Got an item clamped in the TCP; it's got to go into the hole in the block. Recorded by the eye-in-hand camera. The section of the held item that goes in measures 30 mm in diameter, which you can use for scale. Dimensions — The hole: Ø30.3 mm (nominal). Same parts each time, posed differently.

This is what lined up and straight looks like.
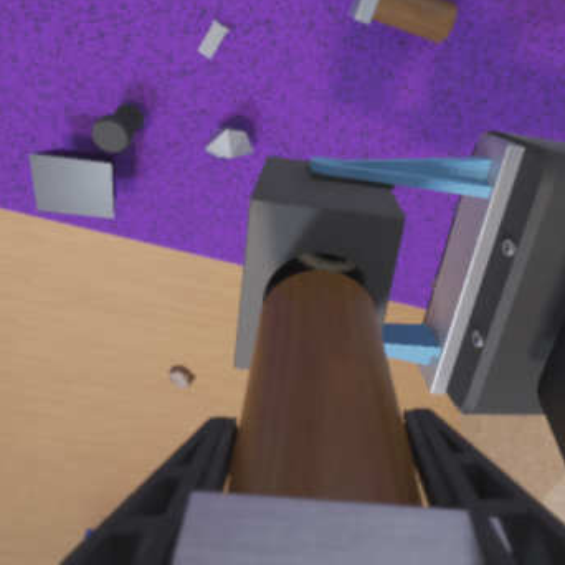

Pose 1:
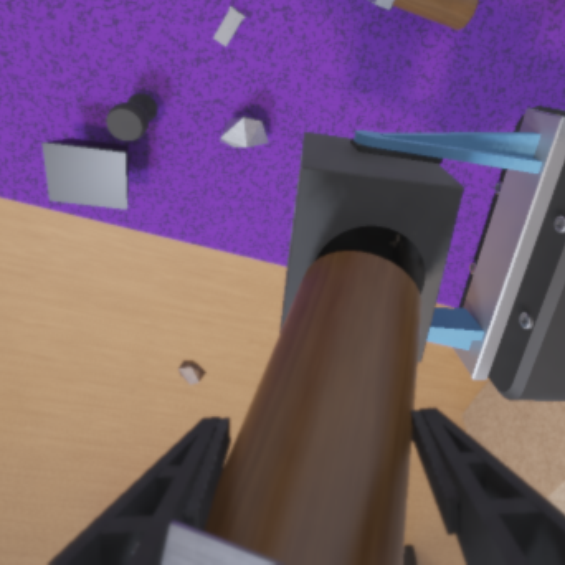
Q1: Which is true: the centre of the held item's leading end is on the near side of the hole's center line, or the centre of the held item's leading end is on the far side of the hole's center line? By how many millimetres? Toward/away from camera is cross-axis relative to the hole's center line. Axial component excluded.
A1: Far side, 0.2 mm
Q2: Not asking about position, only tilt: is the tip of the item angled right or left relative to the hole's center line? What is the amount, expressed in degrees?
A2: Right, 19 deg
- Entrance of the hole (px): [368, 278]
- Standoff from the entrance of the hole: 5.4 mm

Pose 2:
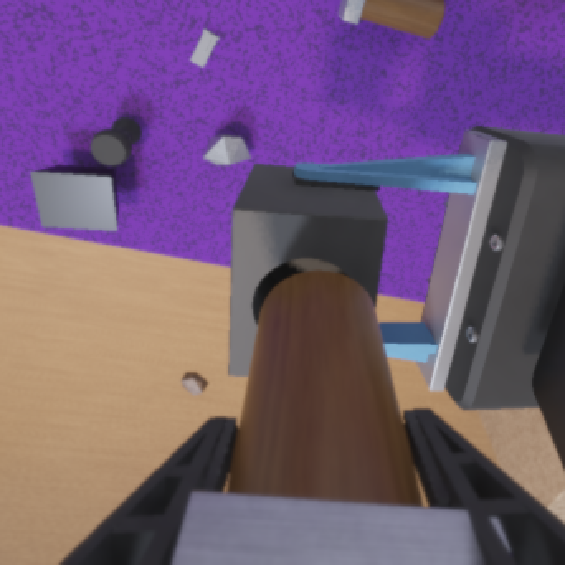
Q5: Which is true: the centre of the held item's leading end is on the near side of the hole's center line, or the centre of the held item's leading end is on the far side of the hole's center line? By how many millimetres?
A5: Near side, 2.1 mm
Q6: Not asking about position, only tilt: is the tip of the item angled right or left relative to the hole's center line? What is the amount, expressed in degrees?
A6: 0 deg
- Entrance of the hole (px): [306, 307]
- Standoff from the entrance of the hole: 7.9 mm
